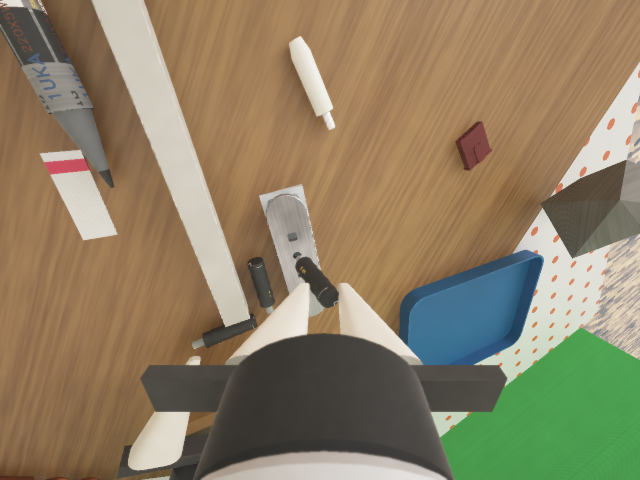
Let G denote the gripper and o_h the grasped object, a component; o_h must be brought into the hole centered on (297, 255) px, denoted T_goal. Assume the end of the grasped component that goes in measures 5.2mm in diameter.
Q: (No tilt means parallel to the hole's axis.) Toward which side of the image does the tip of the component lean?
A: Left

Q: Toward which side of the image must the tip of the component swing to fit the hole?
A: Right

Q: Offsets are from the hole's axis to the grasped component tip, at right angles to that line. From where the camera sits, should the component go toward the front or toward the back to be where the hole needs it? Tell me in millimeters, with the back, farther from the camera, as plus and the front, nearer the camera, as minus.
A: +5.8 mm

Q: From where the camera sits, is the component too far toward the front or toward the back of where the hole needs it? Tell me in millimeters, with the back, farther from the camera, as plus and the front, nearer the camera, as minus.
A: -5.8 mm
